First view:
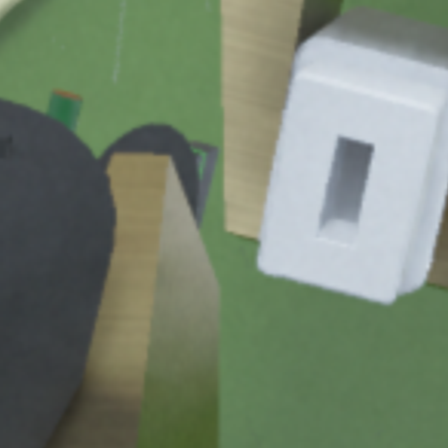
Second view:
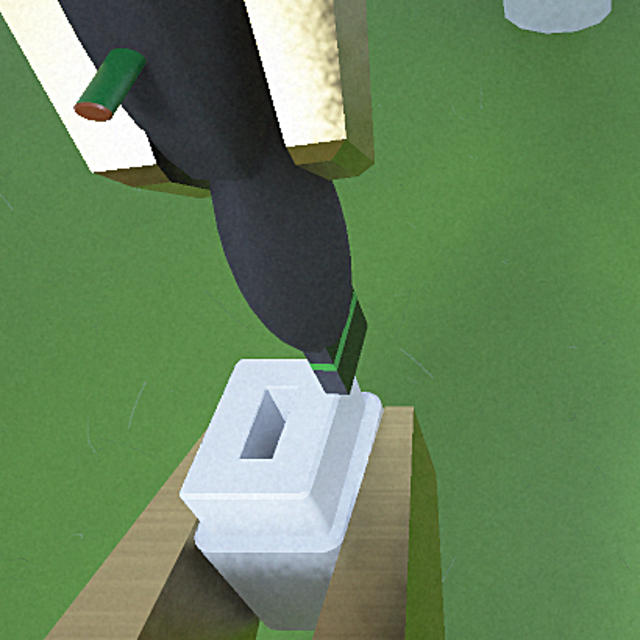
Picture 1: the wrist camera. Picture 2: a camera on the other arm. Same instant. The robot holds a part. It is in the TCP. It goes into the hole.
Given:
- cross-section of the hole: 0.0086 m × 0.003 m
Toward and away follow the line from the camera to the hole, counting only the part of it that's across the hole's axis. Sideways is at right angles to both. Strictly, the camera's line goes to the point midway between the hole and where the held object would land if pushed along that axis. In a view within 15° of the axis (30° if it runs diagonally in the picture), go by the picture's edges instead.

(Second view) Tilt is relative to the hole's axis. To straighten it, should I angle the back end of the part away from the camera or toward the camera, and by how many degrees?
Away from the camera, 6.6 degrees
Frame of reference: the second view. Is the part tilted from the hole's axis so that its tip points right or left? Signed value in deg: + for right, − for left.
+2.8
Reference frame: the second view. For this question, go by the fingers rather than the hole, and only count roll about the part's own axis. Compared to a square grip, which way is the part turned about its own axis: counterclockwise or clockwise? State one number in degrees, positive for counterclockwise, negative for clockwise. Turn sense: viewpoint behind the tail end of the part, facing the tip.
-15.5
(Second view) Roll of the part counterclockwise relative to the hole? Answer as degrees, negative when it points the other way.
-1.7
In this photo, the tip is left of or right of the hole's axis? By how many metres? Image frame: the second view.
Right, 0.008 m
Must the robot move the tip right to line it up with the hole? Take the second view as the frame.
No
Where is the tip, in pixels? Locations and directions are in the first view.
[196, 192]
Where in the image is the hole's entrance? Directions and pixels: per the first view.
[345, 191]
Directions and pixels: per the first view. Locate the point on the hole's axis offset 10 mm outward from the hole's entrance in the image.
[316, 230]
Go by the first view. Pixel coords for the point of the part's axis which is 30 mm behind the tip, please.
[25, 279]
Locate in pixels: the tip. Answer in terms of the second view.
[348, 359]
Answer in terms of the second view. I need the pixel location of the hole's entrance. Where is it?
[269, 421]
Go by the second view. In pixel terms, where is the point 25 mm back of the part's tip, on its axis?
[218, 81]
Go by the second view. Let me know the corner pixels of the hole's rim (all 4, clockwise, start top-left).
[266, 387], [297, 387], [271, 458], [238, 458]
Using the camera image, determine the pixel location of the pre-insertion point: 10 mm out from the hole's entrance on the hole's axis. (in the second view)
[224, 342]
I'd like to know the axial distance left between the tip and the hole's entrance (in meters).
0.008 m
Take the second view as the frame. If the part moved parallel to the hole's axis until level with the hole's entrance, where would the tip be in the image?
[371, 418]
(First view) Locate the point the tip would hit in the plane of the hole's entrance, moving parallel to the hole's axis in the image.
[225, 165]
